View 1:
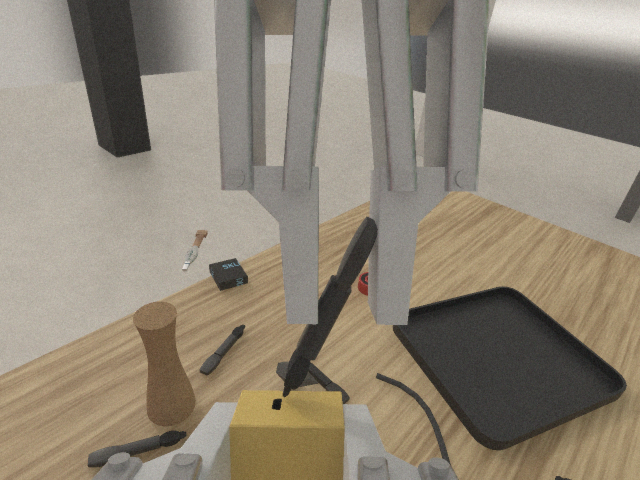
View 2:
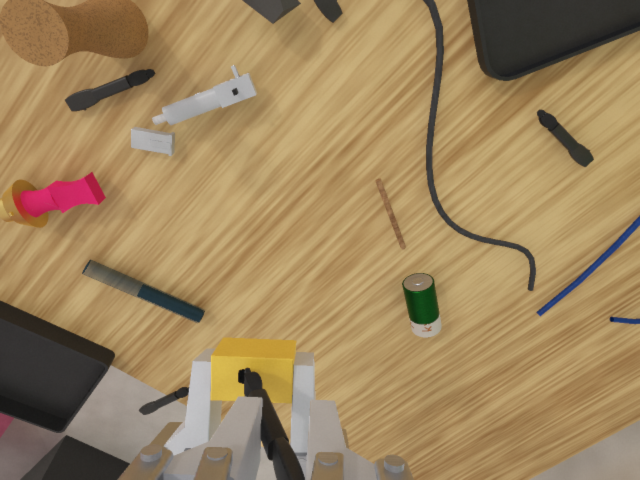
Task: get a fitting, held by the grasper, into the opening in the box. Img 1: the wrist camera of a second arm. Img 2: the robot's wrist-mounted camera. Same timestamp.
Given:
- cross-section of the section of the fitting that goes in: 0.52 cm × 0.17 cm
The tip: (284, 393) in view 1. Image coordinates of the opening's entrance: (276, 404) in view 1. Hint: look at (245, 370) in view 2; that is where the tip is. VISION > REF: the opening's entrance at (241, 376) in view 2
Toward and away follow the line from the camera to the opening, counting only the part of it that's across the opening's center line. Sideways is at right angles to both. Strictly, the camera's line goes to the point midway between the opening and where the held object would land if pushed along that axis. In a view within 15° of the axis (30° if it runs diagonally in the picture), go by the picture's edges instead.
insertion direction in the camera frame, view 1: [-0.01, 0.98, 0.18]
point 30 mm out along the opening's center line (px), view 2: (223, 418)
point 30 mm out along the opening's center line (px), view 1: (276, 310)
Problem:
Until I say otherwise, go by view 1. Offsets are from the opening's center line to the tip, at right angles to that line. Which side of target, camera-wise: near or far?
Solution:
Far.
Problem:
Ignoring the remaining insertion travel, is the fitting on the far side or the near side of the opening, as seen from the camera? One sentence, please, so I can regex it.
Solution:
It is on the far side.
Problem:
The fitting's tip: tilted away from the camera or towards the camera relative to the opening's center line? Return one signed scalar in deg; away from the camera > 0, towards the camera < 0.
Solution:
12.1
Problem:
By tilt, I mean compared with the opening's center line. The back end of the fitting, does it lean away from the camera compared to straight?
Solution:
No
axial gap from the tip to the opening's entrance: 2 mm
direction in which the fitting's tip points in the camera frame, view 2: [-0.39, -0.28, 0.88]
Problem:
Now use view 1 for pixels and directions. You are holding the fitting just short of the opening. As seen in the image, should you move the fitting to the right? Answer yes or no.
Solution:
No
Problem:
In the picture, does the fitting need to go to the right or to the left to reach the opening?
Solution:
It needs to go to the left.
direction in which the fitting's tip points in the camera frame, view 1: [-0.41, 0.86, 0.32]
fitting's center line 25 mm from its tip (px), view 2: (263, 412)
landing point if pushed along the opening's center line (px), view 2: (246, 369)
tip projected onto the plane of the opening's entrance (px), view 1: (284, 398)
